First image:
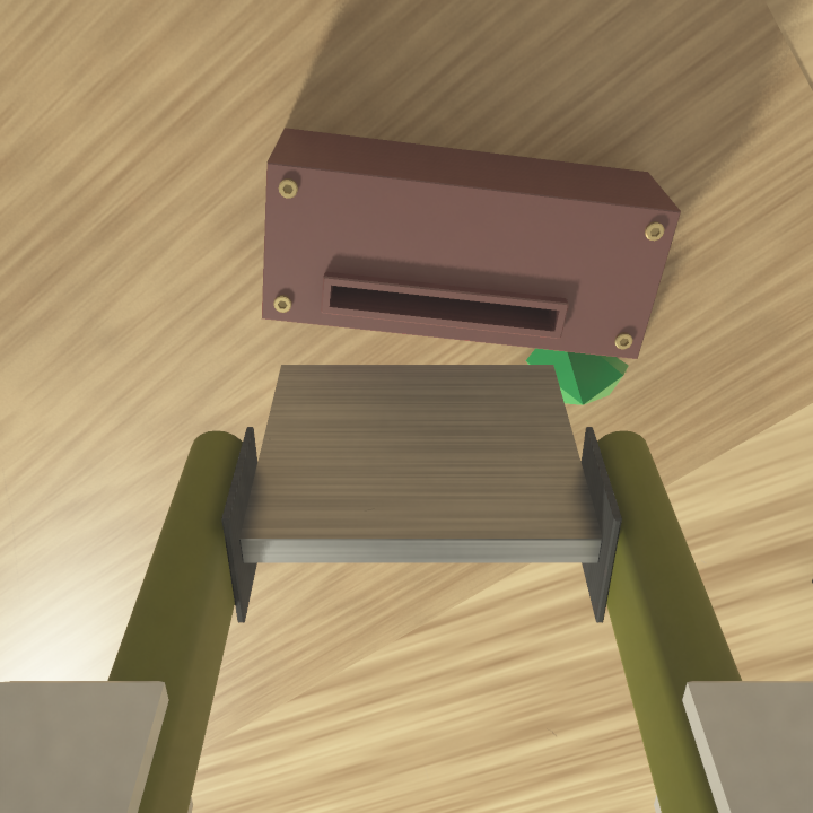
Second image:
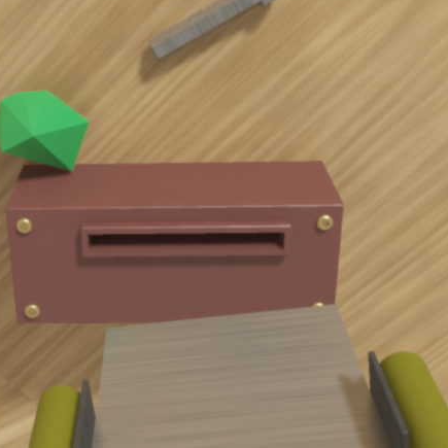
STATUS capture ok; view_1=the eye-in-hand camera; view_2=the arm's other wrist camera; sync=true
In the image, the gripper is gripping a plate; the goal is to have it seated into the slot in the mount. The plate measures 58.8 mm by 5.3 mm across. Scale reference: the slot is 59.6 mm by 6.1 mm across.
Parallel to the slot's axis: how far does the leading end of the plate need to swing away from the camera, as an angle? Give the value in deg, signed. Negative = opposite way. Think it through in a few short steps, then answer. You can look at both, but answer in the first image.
If it were straight, the plate would be seen about 29° from end-on
It's seen about 31° from end-on
Its rear end leans 31 - 29 = 2° farther from the camera, so its leading end points closer to the camera
So: 2

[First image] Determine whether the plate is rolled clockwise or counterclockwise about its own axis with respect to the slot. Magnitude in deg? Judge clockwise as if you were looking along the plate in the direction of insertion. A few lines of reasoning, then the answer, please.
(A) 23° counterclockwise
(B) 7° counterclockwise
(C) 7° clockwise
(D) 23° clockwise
Across its leading end, its midline runs from [282, 374] to [552, 374]
Matched to the slot, that would run from [282, 361] to [549, 388]
So it's rolled about 7° counterclockwise
So: B

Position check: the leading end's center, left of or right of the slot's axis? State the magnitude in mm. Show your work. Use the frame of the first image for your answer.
Leading end at [417, 374], slot at [444, 308]
Gap along the axis ≈ 40.5 mm
Pushed straight in, it lands at [415, 298]
Its miss has a component of 28.2 px left
Scale that way ≈ 3.86 px/mm
Offset = 28.2 / 3.86 = 7.3 mm
So: Left, 7.3 mm

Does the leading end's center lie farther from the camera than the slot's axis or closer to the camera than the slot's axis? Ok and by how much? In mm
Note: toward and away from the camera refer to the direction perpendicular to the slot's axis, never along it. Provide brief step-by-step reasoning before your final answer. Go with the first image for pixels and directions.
The first image: leading end at [417, 374], slot at [444, 308]
The second image: leading end at [221, 324], slot at [185, 242]
Let g be the gap along the axis, d the offset away from the first image's camera, and s the offset to the right in the first image
s ≈ -7.3 mm
In the first image it looks 13.7 mm out along the axis: 0.42 g + 0.91 d + 0.03 s = 13.7
In the second image it looks 21.6 mm out along the axis: 0.48 g - 0.87 d + 0.11 s = 21.6
Solving: g = 40.5 mm, d = -3.4 mm
So: Closer, 3.4 mm
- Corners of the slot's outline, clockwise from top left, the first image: [331, 285], [559, 310], [554, 331], [329, 307]
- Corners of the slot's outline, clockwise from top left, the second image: [87, 234], [284, 232], [283, 250], [88, 251]
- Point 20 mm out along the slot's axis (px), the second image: [188, 276]
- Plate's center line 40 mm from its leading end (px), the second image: [233, 429]
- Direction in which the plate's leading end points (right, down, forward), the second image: [0.03, -0.37, 0.93]
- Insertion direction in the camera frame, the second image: [0.03, -0.40, 0.92]
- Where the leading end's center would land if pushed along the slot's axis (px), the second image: [211, 247]
